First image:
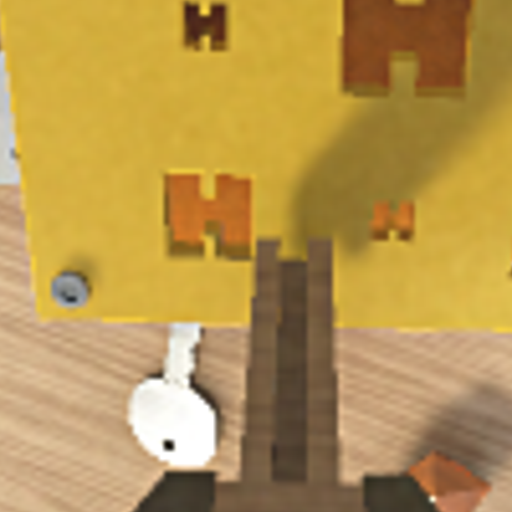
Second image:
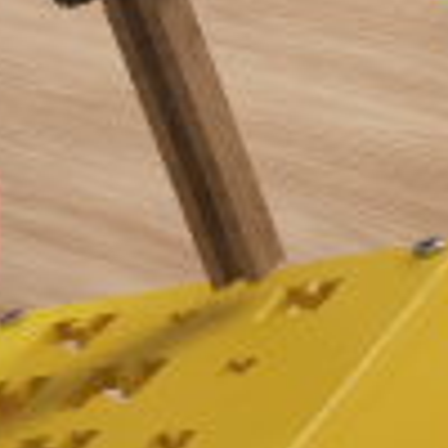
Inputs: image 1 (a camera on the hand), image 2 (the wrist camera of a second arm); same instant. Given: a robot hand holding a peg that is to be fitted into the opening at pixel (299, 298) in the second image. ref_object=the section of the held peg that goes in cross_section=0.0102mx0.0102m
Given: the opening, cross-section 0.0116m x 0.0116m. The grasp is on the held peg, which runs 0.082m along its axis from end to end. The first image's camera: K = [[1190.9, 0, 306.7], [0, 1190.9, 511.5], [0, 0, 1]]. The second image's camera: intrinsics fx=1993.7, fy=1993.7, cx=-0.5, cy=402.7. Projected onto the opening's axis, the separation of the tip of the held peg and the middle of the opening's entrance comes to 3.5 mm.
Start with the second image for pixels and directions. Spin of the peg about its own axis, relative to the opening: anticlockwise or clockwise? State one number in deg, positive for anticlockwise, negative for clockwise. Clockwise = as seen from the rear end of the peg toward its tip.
0.0
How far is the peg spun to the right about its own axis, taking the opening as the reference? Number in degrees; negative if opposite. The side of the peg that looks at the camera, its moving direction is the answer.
0.0
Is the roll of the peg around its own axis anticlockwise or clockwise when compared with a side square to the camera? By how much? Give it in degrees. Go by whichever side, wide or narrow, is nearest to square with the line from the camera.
Unclear from this view: probably between 46.0° clockwise and 9.0° clockwise. A closer look or another angle would help.
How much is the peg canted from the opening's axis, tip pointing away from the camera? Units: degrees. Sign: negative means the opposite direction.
-1.4
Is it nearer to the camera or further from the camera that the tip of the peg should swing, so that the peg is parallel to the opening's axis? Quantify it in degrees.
further, 1.4°
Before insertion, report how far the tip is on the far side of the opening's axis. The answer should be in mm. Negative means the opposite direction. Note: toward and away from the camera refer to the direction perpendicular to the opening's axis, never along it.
11.3
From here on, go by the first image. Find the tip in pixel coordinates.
(293, 270)
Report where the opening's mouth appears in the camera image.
(210, 216)
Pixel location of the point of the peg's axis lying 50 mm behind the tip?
(289, 492)
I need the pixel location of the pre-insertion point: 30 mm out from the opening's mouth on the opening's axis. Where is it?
(191, 322)
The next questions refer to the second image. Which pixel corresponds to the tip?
(249, 275)
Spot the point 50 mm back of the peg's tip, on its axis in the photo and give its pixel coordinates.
(149, 9)
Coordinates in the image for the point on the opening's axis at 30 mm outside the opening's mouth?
(239, 138)
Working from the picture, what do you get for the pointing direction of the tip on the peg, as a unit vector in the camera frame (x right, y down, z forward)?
[0.38, 0.88, 0.29]
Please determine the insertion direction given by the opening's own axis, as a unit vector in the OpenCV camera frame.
[0.38, 0.87, 0.32]
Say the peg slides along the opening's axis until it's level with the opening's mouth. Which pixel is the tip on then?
(256, 292)
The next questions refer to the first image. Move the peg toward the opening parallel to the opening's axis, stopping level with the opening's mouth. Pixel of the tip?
(293, 259)
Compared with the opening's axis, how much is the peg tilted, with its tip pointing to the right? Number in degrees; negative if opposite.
-0.8
